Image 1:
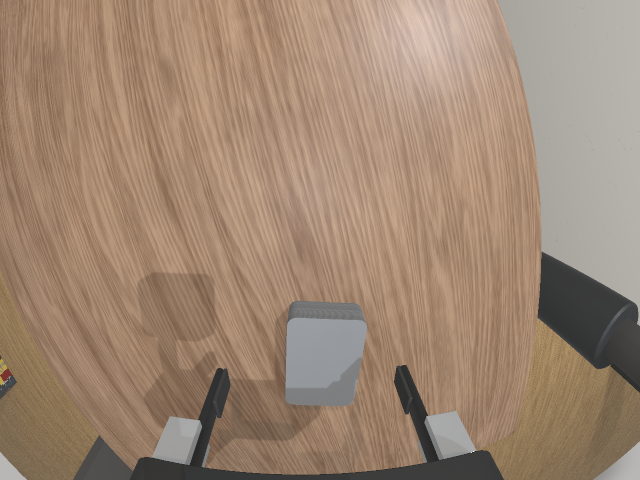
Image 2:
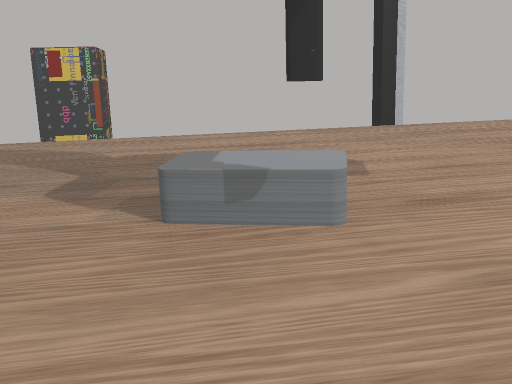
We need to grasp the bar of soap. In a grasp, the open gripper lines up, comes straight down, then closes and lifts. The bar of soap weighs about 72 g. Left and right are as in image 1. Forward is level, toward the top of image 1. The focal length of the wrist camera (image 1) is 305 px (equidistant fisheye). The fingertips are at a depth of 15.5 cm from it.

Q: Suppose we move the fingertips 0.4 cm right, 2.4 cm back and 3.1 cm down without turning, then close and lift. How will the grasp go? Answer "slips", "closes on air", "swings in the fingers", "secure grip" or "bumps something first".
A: closes on air
